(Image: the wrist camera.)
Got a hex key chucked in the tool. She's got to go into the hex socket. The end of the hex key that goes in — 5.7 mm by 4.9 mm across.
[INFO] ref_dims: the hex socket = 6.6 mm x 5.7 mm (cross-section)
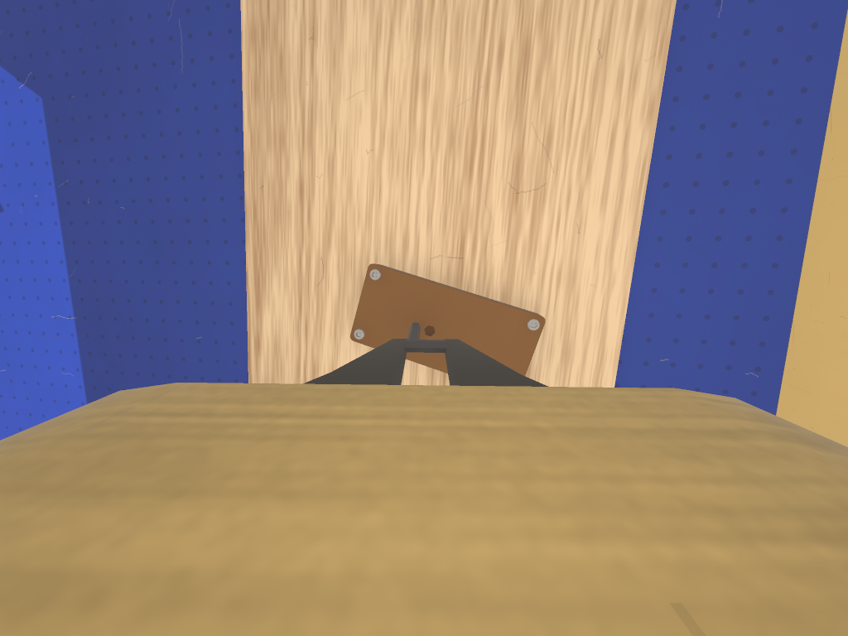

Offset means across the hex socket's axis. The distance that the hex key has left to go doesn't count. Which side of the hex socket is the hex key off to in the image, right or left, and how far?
Left, 8 mm
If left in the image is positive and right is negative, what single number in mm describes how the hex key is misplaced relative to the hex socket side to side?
+8 mm
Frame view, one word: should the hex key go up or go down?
down
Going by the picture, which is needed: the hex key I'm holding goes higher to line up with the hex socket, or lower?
lower
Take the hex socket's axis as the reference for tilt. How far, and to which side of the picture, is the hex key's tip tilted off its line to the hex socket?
9° to the left
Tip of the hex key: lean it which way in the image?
Right
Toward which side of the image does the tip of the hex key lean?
Left
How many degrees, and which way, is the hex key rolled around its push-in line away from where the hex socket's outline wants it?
16° counterclockwise.
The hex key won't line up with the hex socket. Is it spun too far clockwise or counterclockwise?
It's spun 16° too far counterclockwise.
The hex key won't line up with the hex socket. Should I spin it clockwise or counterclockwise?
Spin it 16° clockwise.
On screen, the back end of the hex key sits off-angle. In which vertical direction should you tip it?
Up
